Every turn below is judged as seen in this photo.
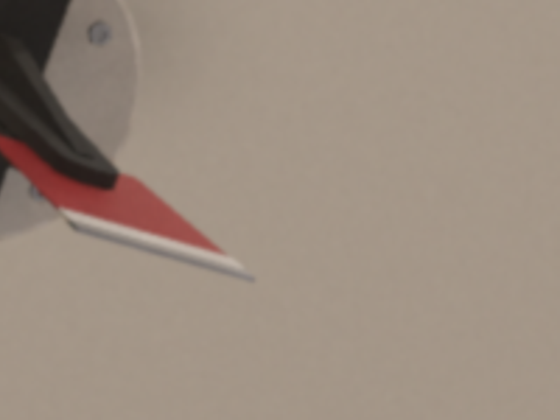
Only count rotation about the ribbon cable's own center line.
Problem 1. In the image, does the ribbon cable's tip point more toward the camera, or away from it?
toward
